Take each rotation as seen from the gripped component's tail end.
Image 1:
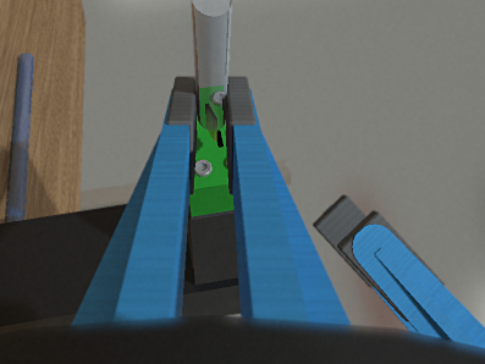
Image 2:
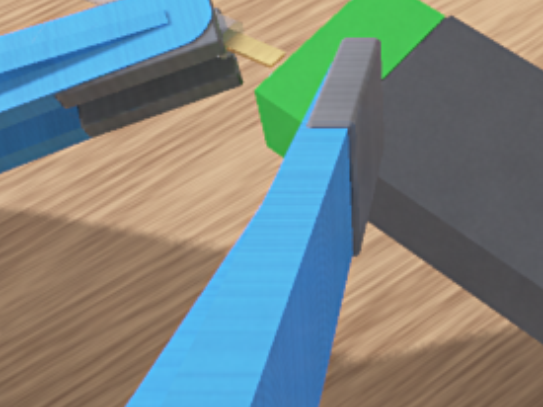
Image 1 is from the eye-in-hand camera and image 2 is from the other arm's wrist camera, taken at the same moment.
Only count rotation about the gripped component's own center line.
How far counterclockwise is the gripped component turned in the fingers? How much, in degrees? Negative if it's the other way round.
27

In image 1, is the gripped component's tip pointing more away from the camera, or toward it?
Away
